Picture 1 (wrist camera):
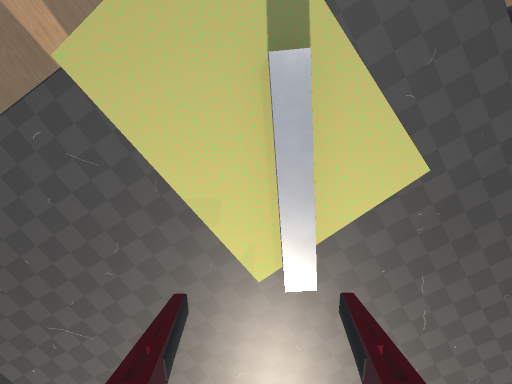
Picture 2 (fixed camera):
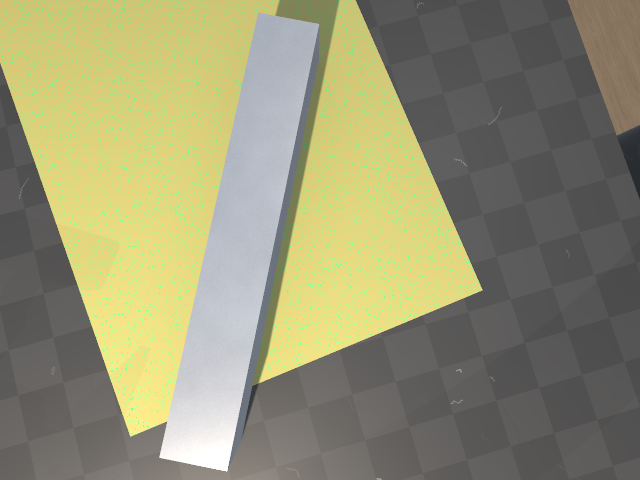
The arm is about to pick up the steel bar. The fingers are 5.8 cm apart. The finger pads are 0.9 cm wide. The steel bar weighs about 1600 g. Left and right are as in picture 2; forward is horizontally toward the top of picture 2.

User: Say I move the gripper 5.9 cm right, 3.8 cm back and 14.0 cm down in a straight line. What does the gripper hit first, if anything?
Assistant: Nothing
